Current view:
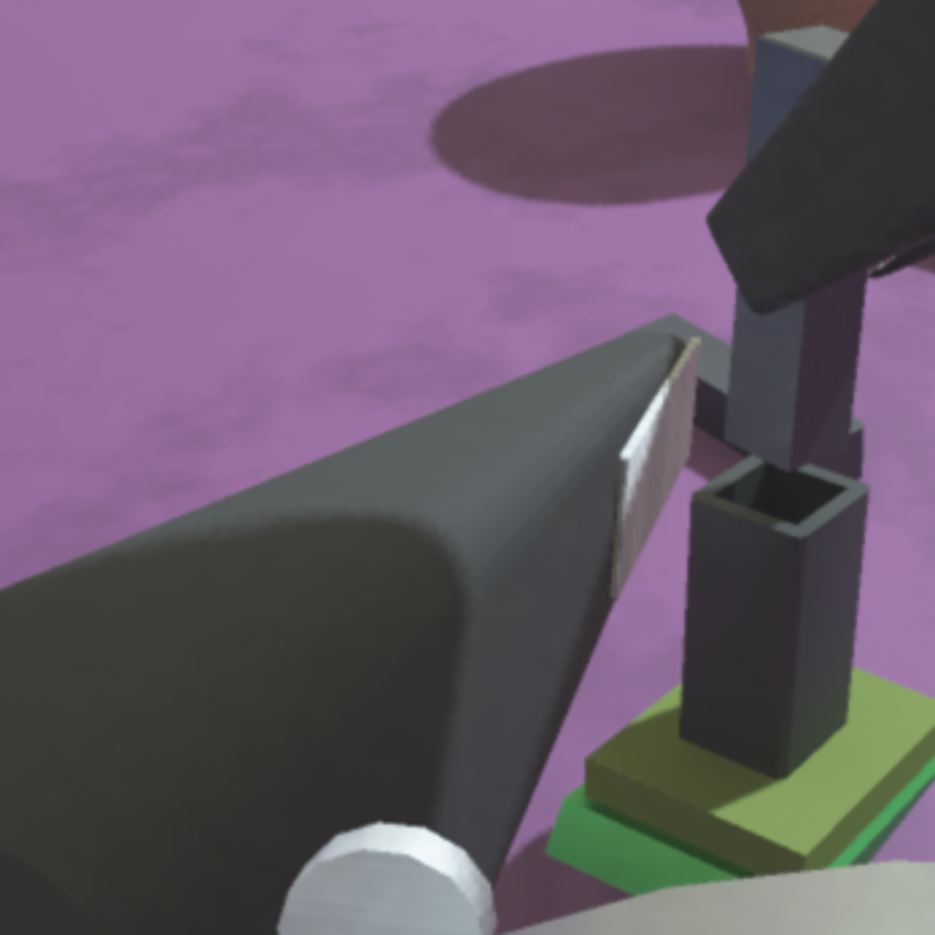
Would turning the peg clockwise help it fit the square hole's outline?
No.

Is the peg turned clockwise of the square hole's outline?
Yes.

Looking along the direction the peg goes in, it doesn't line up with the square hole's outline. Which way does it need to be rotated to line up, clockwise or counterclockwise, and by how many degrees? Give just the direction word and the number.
counterclockwise 10
